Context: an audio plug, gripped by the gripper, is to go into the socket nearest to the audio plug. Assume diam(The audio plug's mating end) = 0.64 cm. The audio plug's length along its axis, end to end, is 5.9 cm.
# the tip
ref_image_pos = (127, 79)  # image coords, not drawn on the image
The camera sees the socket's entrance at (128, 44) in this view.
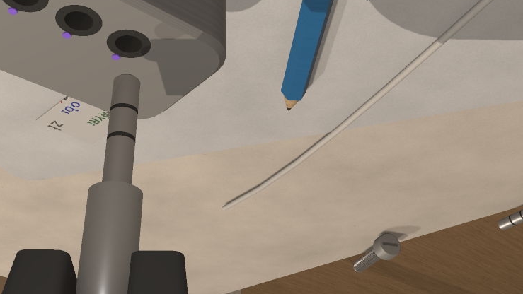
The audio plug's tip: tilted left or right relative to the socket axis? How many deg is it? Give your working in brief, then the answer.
Tip at (127, 79)
50 mm back along its center line: (106, 285)
If it were straight, that would be at (107, 285)
The difference has a component of 1.4 px left
At about 5.15 px/mm, that's 1.4 / 5.15 = 0.3 mm
Its rear end leans asin(0.3 / 50) = 0° that way
Final answer: 0°

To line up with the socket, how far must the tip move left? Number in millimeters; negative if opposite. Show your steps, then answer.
Tip at (127, 79), socket at (128, 44)
Gap along the axis ≈ 9.2 mm
Pushed straight in, it lands at (130, 48)
Its miss has a component of 1.8 px right
Scale that way ≈ 4.14 px/mm
Offset = 1.8 / 4.14 = 0.4 mm
Final answer: 0.4

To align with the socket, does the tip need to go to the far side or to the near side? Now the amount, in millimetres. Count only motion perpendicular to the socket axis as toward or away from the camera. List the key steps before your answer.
Tip at (127, 79), socket at (128, 44)
Gap along the axis ≈ 9.2 mm
Pushed straight in, it lands at (130, 48)
Its miss has a component of 4.5 px to the far side
Scale that way ≈ 2.58 px/mm
Offset = 4.5 / 2.58 = 1.7 mm
Final answer: 1.7 mm to the near side
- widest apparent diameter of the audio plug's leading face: 19 px
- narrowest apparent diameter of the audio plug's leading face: 11 px
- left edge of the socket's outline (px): (115, 42)
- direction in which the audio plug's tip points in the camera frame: [0.01, -0.86, 0.52]
